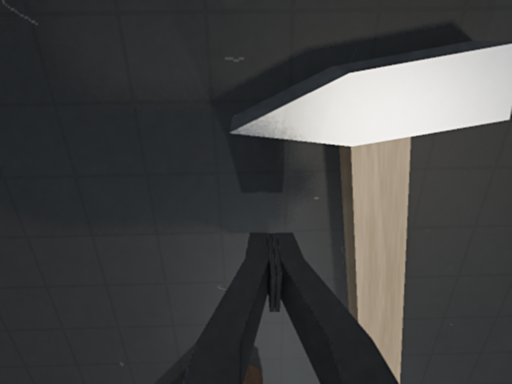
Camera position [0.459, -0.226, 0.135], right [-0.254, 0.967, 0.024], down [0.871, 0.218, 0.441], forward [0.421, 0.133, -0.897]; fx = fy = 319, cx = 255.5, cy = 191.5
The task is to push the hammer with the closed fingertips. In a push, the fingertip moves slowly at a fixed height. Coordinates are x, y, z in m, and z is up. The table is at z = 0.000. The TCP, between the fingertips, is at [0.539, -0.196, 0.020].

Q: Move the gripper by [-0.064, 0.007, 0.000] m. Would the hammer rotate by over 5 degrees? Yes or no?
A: Yes

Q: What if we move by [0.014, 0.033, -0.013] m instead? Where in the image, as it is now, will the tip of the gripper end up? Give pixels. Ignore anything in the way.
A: [323, 268]

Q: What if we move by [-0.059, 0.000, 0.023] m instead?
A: [330, 139]
